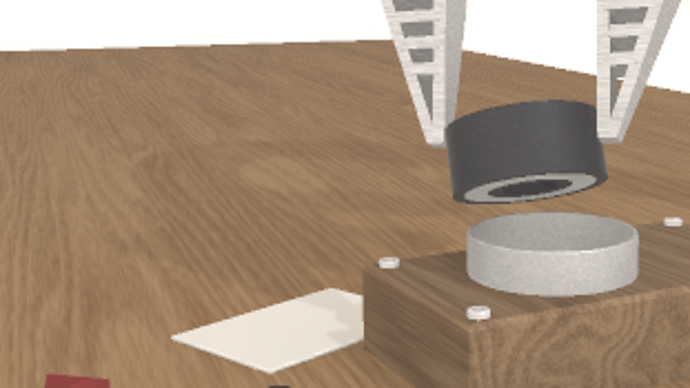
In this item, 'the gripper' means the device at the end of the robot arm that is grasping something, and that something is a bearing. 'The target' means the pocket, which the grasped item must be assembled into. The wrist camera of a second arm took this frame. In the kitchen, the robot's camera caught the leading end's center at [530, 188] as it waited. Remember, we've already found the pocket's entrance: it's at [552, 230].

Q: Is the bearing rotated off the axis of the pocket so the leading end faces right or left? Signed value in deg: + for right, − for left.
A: 8

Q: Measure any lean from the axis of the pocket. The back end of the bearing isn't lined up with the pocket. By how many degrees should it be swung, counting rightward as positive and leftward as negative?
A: +8°

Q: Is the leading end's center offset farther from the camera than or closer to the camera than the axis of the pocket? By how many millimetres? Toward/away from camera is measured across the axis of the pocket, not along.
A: Unclear from this view: probably between 2 mm farther and 13 mm farther. I'd look again from closer, or from another side.

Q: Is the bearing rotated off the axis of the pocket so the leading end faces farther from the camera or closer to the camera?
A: closer

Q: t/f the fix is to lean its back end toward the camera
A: true

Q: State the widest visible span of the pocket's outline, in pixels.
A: 161 px

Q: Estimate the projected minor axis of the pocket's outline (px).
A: 38 px

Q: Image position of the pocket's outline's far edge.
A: [551, 212]

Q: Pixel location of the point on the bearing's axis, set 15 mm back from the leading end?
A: [523, 133]

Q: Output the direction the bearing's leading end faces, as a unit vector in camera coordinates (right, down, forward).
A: [0.12, 0.96, -0.23]

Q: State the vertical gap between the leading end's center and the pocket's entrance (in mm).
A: 10 mm

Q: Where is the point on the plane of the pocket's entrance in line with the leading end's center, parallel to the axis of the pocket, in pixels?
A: [530, 226]

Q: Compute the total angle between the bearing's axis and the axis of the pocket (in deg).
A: 23°
